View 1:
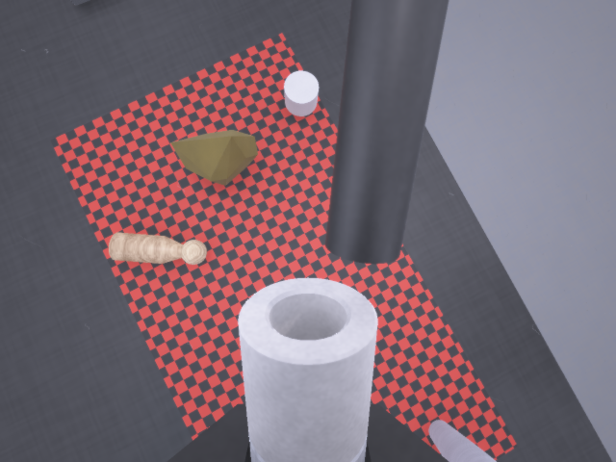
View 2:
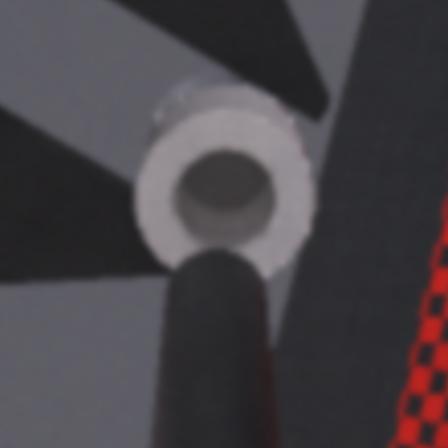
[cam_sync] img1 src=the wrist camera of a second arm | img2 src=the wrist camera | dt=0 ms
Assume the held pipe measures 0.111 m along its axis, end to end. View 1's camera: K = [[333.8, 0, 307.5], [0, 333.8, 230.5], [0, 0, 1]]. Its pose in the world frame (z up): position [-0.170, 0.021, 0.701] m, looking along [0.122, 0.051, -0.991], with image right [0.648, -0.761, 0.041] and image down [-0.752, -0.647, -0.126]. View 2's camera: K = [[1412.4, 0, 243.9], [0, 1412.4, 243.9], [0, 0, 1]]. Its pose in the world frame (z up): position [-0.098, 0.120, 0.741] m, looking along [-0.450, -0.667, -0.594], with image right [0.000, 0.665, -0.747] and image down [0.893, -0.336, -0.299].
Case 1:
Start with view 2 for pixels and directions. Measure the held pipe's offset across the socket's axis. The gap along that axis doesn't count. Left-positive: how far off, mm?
1.1 mm
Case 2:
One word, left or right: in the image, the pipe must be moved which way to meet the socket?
right
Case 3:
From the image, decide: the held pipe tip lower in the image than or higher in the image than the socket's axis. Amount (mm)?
8.7 mm lower
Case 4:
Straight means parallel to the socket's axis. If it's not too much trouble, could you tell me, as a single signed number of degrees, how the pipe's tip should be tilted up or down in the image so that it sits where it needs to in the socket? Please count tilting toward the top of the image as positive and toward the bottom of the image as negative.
-5°
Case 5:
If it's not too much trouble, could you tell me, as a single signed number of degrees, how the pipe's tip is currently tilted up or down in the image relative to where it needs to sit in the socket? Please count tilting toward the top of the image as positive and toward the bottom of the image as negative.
+5°
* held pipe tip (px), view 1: (362, 247)
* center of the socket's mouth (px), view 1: (308, 311)
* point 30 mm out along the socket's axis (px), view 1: (308, 87)
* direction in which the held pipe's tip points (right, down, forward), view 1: [-0.08, 0.94, 0.33]
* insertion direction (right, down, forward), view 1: [0.00, 0.93, 0.37]
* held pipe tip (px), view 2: (216, 296)
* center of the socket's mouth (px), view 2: (226, 200)
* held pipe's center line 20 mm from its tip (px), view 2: (215, 374)
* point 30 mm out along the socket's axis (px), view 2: (229, 269)
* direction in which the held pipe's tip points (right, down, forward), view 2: [-0.01, -0.33, 0.94]
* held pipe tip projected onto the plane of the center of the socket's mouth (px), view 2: (216, 275)
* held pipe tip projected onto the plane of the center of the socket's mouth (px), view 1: (358, 297)
